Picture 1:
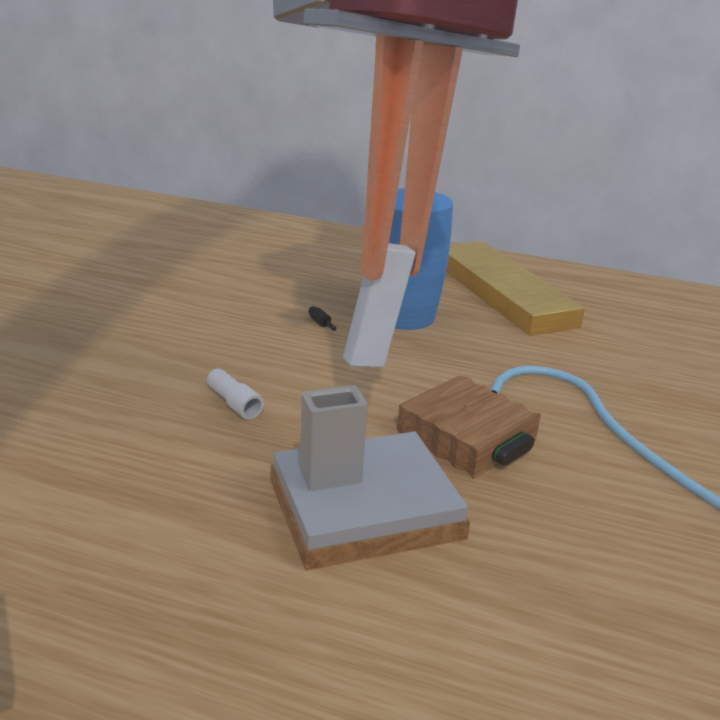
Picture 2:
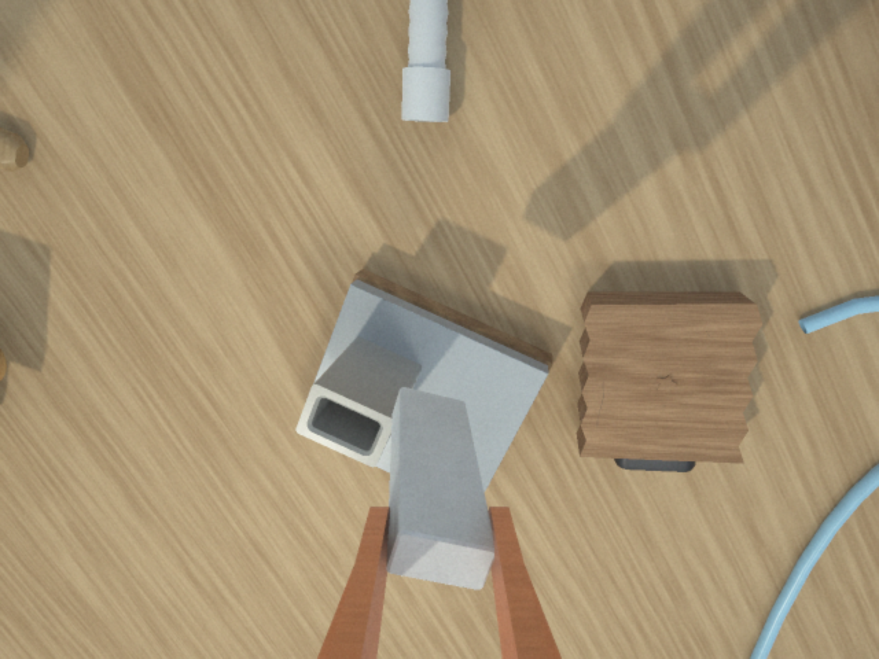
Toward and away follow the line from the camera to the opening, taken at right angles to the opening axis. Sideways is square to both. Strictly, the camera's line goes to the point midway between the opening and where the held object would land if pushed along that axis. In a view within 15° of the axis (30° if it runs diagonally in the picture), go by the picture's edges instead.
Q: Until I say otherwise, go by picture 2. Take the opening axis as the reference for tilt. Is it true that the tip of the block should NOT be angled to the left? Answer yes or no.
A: yes

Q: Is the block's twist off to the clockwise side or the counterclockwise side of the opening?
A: counterclockwise

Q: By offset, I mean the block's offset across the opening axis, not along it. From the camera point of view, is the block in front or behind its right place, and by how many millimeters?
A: In front, 22 mm

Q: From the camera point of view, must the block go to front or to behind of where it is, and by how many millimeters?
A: To behind, 22 mm

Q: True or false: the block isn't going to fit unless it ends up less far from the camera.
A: False

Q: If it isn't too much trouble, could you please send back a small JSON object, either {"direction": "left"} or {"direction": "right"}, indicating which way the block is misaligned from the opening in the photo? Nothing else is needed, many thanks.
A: {"direction": "right"}

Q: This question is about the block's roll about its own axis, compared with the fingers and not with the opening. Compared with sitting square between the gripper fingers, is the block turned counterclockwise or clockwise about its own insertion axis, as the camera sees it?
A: Clockwise
